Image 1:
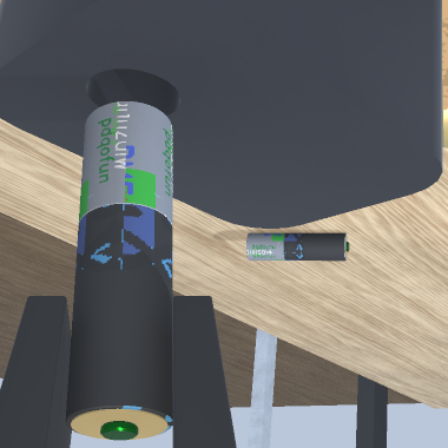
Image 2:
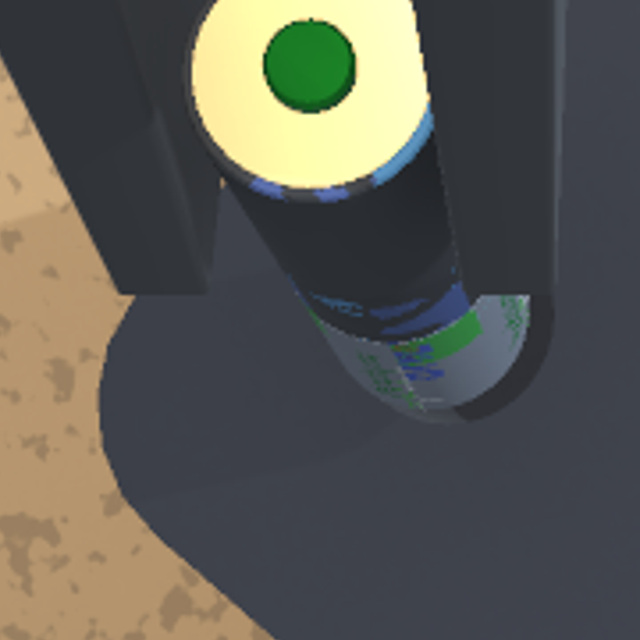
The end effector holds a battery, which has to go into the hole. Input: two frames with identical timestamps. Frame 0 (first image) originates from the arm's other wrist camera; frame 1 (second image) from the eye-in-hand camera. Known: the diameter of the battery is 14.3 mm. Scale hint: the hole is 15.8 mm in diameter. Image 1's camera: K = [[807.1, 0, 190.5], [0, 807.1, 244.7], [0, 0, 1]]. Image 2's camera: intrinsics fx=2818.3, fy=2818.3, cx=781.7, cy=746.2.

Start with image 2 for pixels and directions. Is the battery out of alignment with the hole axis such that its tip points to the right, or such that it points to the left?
left

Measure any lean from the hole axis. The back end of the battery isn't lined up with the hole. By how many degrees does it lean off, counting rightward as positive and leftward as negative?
+6°

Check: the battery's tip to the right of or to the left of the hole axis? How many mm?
0.0 mm

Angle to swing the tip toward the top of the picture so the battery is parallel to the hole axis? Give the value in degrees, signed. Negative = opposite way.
10

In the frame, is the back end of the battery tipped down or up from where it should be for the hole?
up
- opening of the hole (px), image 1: (133, 95)
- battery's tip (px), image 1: (128, 127)
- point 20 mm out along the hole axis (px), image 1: (117, 205)
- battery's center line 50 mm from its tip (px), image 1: (119, 426)
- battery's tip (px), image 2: (428, 312)
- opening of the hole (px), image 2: (447, 315)
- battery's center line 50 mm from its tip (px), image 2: (312, 70)
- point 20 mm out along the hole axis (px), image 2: (378, 290)
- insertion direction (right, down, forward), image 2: [0.11, -0.07, 0.99]
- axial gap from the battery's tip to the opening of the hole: 6.0 mm
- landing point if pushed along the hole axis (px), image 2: (448, 319)
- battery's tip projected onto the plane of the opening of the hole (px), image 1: (133, 96)

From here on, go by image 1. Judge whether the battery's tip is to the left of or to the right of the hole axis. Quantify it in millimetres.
right, 0.1 mm
